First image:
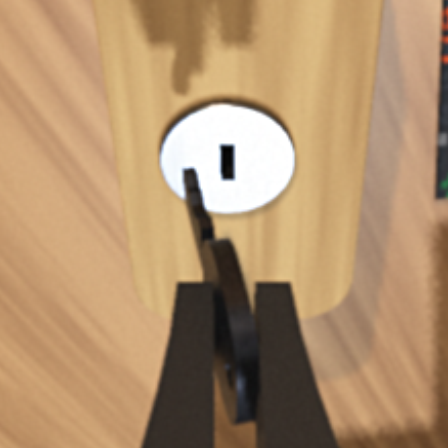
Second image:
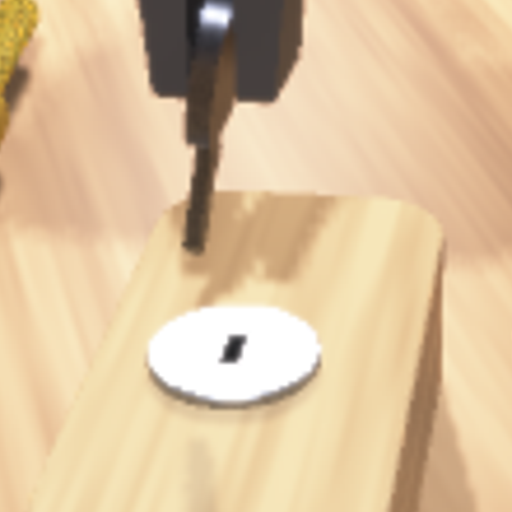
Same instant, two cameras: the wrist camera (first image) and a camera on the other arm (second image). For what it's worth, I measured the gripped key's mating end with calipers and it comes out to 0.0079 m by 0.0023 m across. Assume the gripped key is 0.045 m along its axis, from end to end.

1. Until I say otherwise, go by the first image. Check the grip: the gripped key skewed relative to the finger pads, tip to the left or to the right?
Left

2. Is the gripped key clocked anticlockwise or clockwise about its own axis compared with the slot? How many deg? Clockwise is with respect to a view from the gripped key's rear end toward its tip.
Clockwise, 2°

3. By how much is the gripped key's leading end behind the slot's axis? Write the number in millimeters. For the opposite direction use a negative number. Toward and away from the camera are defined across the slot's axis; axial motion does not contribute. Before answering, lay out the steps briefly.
The first image: tip at (188, 172), slot at (227, 162)
The second image: tip at (194, 250), slot at (233, 349)
Let g be the gap along the axis, d the offset away from the first image's camera, and s the offset to the right in the first image
s ≈ -6.7 mm
In the first image it looks 1.4 mm out along the axis: 0.64 g + 0.77 d + 0.02 s = 1.4
In the second image it looks 14.0 mm out along the axis: 0.85 g - 0.51 d - 0.13 s = 14.0
Solving: g = 11.1 mm, d = -7.2 mm
Answer: -7.2

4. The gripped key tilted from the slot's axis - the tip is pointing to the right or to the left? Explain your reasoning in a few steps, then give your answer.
Tip at (188, 172)
30 mm back along its center line: (225, 317)
If it were straight, that would be at (187, 309)
The difference has a component of 38.5 px to the right
At about 6.92 px/mm, that's 38.5 / 6.92 = 5.6 mm
Its rear end leans asin(5.6 / 30) = 11° that way, so its tip points to the left
Answer: Left

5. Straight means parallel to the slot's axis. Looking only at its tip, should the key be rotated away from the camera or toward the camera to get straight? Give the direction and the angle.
Away from the camera, 5°

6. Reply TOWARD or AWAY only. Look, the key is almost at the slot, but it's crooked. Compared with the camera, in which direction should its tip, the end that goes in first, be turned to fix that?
AWAY
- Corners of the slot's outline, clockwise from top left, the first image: (218, 142), (235, 142), (236, 181), (219, 181)
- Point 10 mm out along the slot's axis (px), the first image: (228, 200)
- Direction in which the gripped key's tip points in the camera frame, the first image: [-0.24, -0.80, 0.55]
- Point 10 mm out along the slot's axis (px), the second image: (230, 286)
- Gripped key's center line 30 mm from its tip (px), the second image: (221, 65)
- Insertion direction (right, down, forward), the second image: [-0.01, 0.84, 0.54]
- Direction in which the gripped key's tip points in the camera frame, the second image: [-0.18, 0.76, 0.62]
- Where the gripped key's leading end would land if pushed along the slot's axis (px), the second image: (199, 318)
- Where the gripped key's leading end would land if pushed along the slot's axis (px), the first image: (188, 129)
